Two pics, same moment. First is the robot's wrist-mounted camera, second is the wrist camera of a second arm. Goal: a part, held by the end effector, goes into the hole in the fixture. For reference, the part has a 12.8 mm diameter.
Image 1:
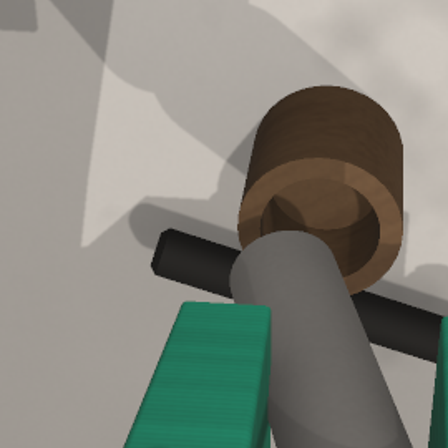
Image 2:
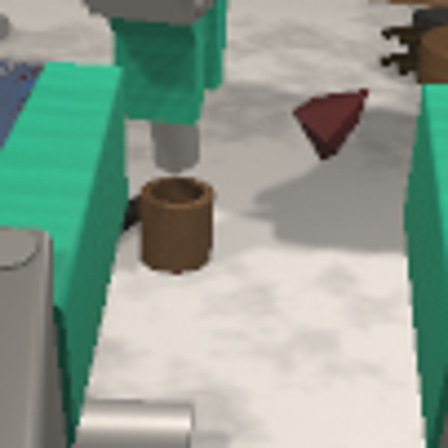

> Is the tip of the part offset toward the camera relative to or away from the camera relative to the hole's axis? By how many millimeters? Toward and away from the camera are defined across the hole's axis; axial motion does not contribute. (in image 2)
4.0 mm away
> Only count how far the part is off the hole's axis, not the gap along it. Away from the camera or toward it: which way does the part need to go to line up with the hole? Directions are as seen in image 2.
toward
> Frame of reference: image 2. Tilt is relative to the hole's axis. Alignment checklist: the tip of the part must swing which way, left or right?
left
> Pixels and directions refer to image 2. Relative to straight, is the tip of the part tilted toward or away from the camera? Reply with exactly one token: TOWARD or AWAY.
AWAY
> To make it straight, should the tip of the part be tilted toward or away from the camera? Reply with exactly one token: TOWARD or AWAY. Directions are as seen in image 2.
TOWARD
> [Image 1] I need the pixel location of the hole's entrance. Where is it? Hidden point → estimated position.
[320, 231]
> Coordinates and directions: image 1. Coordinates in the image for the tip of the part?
[283, 276]
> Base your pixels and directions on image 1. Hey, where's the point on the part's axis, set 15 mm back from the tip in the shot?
[310, 354]
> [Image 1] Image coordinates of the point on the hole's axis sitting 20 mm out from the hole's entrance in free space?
[309, 327]
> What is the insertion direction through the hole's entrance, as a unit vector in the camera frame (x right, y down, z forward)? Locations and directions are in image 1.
[0.03, -0.57, 0.82]
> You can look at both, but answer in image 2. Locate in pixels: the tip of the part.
[176, 157]
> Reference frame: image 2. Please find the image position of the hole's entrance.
[177, 191]
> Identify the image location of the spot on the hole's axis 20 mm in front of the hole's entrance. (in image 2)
[179, 124]
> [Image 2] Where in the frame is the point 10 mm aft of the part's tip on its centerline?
[174, 128]
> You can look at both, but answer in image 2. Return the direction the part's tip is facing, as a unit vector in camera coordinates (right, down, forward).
[0.00, 0.82, 0.57]
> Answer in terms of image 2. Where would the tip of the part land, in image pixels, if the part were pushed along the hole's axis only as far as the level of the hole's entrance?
[176, 185]
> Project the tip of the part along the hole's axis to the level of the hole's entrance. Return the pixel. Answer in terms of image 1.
[288, 238]
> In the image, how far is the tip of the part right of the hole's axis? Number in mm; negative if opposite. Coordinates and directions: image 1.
-3.7
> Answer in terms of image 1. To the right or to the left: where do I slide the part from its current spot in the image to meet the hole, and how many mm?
To the right, 3.7 mm
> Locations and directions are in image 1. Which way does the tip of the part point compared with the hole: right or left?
Left
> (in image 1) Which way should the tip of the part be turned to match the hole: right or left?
Right
